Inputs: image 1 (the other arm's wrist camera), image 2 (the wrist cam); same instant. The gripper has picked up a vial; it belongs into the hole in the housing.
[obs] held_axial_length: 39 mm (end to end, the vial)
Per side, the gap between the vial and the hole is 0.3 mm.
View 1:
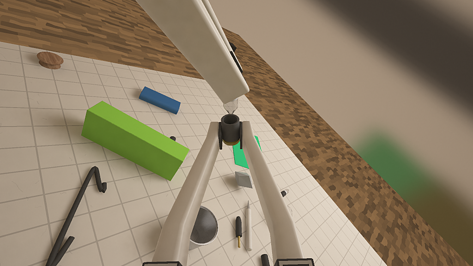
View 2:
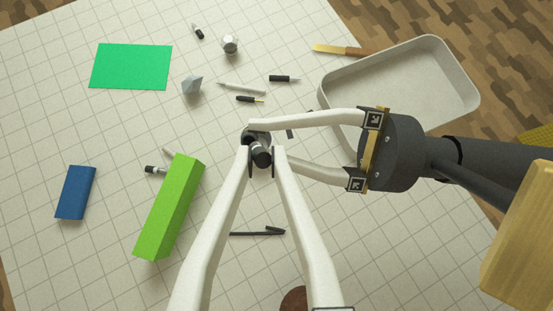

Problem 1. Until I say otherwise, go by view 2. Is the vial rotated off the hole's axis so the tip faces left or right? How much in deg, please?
Left, 13°
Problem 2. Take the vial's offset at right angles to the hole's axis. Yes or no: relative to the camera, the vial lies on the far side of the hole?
No
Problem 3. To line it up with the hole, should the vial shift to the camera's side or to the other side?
the other side
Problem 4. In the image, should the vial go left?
Yes
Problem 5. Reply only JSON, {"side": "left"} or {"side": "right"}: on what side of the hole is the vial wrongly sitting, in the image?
{"side": "right"}
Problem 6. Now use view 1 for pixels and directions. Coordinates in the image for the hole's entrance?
(230, 119)
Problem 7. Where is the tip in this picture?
(230, 113)
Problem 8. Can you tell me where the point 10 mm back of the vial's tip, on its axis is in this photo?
(230, 104)
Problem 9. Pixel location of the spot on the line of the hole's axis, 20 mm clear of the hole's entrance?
(229, 97)
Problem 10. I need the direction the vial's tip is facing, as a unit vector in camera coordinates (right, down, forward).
[-0.02, 0.55, 0.84]
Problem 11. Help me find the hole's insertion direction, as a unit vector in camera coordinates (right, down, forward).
[0.02, 0.73, 0.68]
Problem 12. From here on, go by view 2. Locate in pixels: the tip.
(253, 144)
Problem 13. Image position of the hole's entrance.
(249, 142)
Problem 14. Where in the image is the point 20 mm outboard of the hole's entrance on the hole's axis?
(247, 149)
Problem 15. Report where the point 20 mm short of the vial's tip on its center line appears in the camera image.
(258, 152)
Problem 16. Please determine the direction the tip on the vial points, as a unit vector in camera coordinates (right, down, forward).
[-0.27, -0.32, 0.91]
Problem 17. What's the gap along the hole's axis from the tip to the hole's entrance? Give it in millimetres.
8.8 mm
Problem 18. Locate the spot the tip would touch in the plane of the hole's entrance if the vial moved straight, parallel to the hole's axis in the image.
(253, 141)
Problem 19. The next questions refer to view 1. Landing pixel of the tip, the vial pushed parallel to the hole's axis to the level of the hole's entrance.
(231, 122)
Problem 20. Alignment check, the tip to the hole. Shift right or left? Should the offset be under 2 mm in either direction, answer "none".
none
